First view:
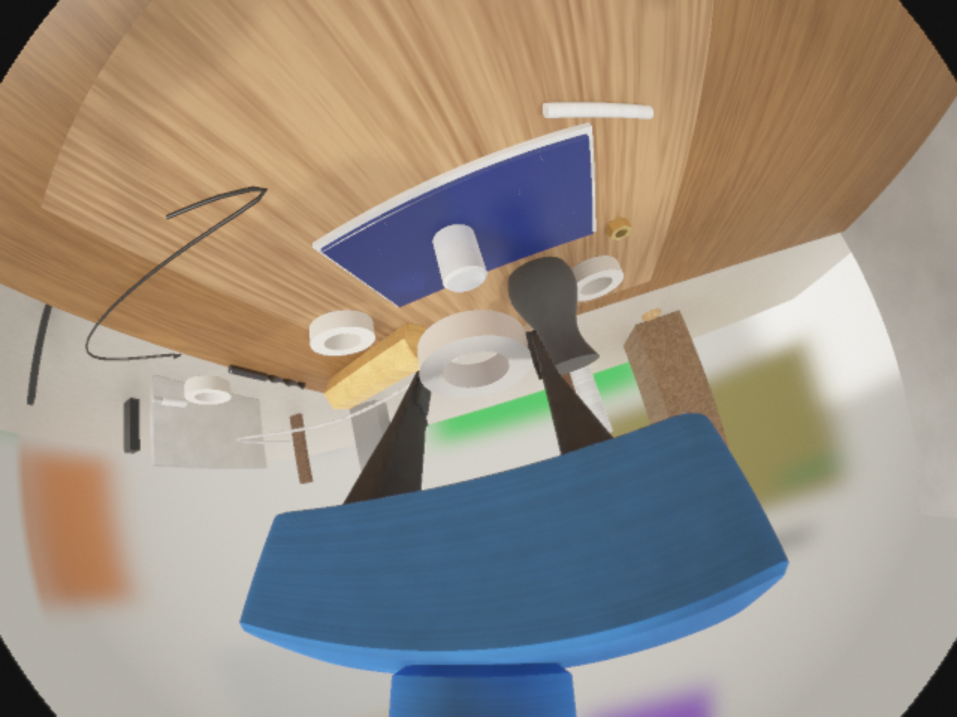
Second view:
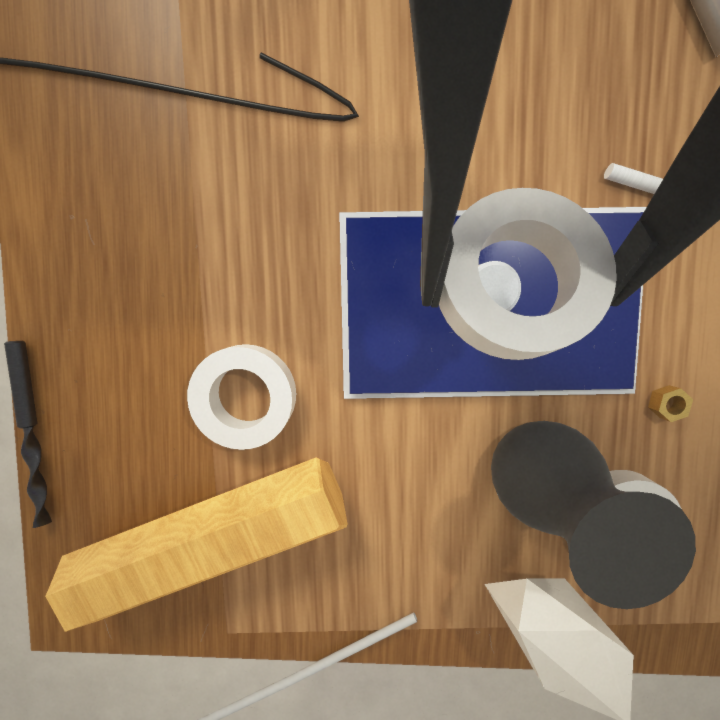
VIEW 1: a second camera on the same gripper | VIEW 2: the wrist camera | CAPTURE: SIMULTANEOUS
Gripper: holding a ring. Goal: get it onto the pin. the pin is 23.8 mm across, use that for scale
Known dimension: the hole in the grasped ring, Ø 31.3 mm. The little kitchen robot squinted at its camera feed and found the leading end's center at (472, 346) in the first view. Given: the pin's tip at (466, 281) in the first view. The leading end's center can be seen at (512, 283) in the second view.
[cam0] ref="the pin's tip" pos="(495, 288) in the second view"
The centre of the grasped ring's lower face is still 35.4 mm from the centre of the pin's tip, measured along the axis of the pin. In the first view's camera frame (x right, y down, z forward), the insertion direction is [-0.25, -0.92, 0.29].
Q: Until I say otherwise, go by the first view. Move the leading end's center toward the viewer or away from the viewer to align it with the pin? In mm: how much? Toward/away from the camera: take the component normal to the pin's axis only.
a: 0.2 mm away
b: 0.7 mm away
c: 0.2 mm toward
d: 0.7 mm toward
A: d
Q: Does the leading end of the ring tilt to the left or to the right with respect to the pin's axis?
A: Right
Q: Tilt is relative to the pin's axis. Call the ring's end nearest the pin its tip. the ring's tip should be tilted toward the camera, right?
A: yes
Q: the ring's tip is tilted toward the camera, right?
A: no
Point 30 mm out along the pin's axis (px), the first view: (480, 332)
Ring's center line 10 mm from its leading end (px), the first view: (475, 363)
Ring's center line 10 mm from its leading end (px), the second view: (523, 272)
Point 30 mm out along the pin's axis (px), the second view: (522, 285)
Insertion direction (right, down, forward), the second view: [0.00, -0.13, 0.99]
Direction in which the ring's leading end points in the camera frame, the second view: [0.01, 0.16, 0.99]
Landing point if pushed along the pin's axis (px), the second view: (481, 287)
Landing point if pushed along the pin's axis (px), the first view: (455, 285)
